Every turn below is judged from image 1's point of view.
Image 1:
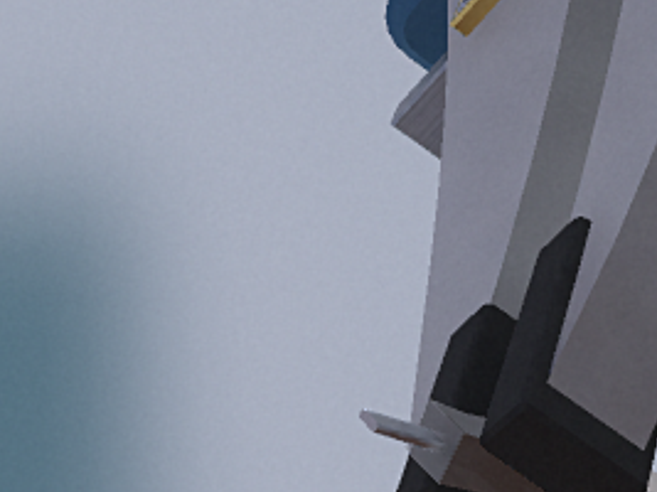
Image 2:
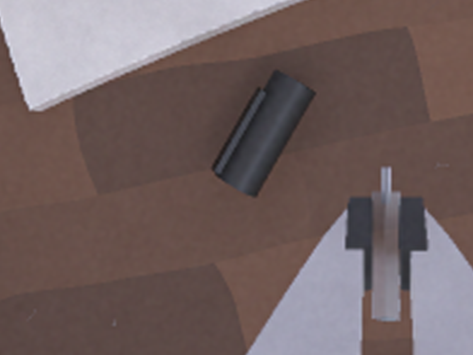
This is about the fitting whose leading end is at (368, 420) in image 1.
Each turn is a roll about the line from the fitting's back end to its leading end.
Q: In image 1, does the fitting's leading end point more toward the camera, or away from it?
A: Toward
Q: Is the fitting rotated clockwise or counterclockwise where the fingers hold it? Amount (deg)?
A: Counterclockwise, 32°
